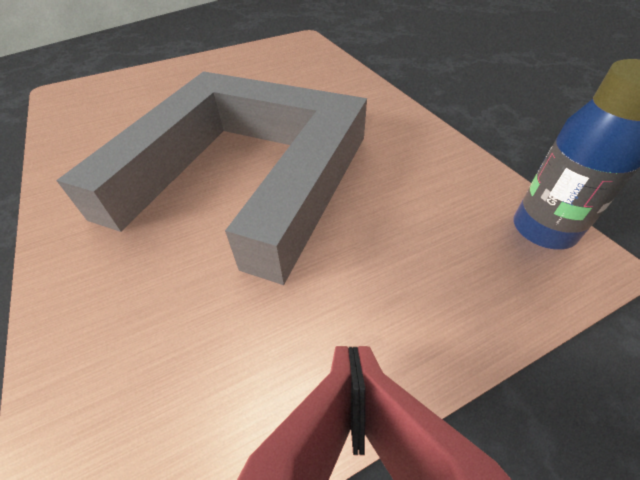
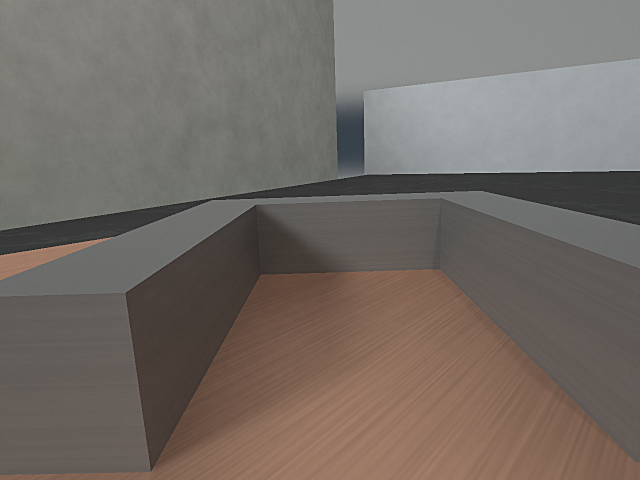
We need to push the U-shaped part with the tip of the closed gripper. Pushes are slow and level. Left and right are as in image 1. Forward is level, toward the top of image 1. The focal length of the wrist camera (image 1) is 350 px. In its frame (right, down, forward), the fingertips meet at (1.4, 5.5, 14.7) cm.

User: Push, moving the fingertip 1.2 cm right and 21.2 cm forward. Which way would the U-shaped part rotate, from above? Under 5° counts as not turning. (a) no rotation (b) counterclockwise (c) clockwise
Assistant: b
